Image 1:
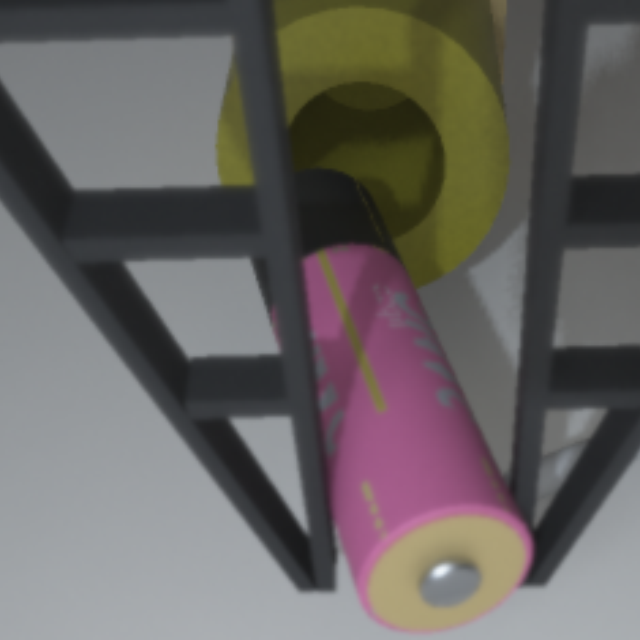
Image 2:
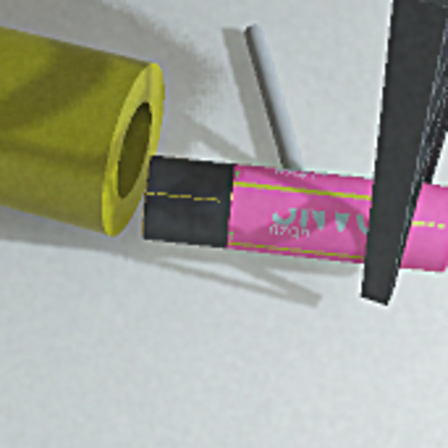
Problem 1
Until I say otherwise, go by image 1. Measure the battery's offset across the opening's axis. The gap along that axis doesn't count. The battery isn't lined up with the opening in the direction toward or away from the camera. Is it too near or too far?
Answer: Too far

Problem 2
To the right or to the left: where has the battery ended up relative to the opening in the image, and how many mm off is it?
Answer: To the left, 5 mm

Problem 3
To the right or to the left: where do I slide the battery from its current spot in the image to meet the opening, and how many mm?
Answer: To the right, 5 mm

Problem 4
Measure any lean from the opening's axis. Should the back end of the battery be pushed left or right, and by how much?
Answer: Left, 15°

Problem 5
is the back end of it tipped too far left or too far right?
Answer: right

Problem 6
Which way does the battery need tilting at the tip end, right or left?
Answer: Right
